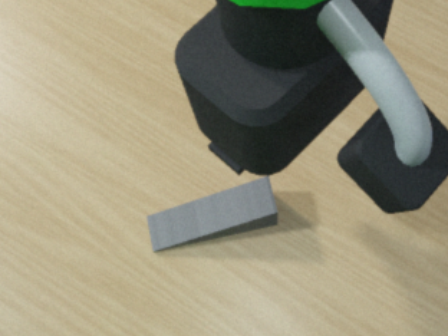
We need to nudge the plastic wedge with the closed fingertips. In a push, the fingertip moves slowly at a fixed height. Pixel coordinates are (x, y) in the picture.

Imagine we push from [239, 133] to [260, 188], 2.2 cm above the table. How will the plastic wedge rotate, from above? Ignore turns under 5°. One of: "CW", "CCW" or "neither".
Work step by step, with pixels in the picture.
In the picture, it goes mostly down.
The center of mass is at [227, 213]. Projected to the push's height, it's at [226, 207].
The push's line passes right of the center of mass.
Pushing down, right of the center of mass, turns it clockwise.
Answer: CW
